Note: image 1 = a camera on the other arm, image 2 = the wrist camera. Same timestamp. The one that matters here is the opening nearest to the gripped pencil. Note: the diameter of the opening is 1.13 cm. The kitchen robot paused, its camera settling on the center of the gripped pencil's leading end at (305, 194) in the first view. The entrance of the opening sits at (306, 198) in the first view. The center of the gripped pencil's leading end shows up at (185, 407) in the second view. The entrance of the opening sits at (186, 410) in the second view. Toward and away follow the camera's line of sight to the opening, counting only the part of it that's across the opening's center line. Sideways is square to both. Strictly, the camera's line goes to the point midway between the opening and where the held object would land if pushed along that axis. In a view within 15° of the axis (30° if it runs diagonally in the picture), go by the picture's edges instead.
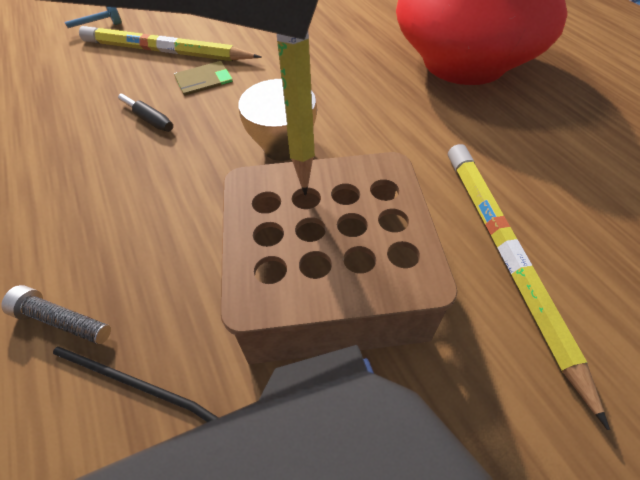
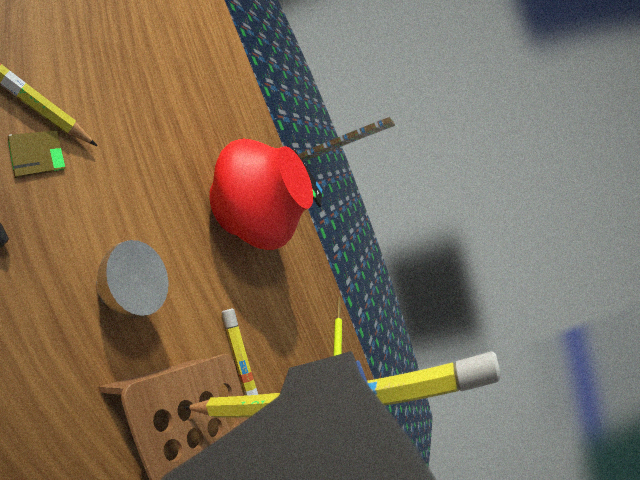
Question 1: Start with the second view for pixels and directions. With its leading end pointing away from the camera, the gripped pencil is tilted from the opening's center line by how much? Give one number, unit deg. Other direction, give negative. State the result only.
1
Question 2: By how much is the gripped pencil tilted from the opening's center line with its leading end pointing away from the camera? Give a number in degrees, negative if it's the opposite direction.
1
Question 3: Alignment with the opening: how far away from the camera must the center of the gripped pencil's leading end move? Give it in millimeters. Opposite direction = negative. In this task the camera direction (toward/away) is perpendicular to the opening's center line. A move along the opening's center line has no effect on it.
1
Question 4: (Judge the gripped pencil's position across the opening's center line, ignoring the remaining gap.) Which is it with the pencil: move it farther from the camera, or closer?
Move it farther from the camera, 1 mm.
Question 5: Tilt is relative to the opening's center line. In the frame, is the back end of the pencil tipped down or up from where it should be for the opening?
up
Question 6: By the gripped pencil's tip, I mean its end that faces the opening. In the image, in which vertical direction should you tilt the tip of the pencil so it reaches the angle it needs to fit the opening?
Up
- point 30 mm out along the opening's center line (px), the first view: (301, 135)
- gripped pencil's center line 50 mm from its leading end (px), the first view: (295, 73)
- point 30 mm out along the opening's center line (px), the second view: (230, 413)
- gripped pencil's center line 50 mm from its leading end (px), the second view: (265, 405)
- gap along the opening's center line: 0 mm
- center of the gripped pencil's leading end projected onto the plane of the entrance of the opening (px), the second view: (185, 407)
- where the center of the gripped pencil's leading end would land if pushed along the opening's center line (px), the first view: (305, 194)
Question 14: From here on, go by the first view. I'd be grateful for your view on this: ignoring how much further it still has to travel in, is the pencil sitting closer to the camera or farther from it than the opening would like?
farther
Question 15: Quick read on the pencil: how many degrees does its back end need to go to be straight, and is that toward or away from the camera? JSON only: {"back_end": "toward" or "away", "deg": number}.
{"back_end": "toward", "deg": 2}
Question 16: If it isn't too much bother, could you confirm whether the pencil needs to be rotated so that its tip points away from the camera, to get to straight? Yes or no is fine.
Yes
